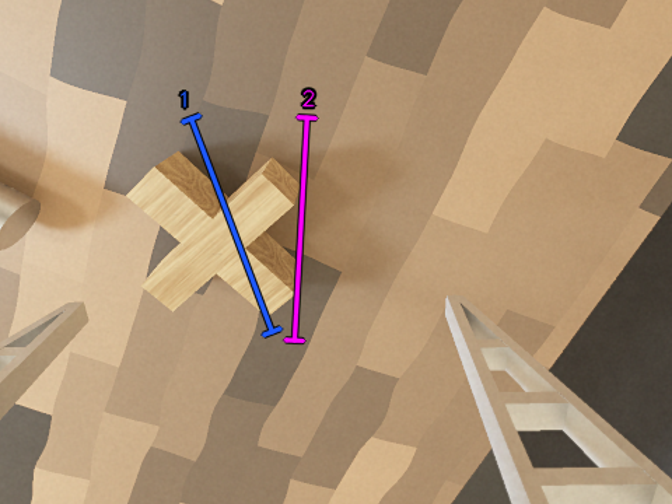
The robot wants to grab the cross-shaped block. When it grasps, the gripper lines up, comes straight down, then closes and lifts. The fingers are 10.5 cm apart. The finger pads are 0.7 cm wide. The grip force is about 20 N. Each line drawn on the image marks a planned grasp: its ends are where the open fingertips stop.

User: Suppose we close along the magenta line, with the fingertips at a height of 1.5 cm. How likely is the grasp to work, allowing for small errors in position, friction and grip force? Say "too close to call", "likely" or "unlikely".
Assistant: unlikely
